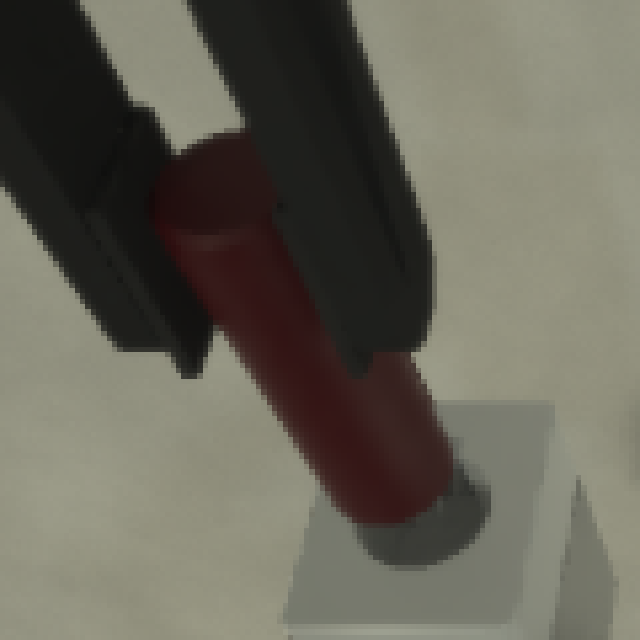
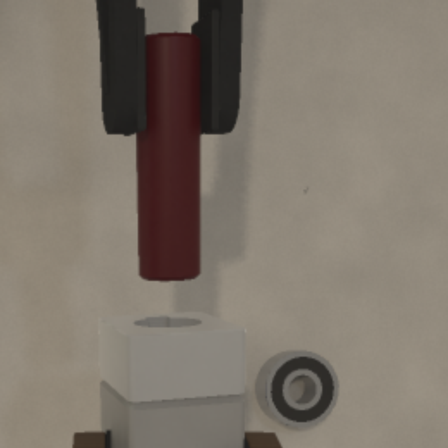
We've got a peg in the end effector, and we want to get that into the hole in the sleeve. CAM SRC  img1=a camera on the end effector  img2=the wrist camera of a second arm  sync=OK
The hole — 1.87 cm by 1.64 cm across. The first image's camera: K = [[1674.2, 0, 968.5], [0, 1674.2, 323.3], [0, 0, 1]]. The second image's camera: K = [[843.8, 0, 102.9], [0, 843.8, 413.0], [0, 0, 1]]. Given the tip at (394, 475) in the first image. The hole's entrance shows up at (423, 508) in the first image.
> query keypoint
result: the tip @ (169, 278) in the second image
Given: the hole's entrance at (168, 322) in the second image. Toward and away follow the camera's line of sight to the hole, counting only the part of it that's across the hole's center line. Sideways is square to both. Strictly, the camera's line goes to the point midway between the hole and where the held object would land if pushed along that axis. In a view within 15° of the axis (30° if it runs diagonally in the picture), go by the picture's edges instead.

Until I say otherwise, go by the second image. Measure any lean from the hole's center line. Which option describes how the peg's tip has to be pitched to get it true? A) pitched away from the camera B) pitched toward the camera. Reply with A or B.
B
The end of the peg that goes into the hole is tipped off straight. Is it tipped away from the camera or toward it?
away
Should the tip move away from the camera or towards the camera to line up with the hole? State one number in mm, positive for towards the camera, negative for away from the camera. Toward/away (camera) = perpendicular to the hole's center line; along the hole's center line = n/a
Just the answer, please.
-2
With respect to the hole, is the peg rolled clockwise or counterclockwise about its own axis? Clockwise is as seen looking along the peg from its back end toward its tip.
Clockwise
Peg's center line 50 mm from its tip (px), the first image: (230, 191)
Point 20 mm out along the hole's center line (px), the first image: (375, 414)
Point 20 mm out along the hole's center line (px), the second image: (167, 236)
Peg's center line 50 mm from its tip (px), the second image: (167, 44)
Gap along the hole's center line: 11 mm
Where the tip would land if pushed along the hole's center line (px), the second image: (169, 323)
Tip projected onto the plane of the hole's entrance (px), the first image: (418, 523)
